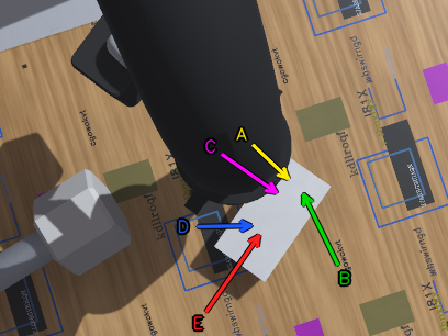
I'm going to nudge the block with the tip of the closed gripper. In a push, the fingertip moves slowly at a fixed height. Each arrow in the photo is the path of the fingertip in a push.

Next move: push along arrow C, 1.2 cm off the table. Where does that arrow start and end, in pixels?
From [222, 154] to [275, 192]

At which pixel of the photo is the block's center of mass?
[272, 215]

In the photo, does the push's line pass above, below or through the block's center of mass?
Above it

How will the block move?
It slides, and turns clockwise by about 25° (seen from above).
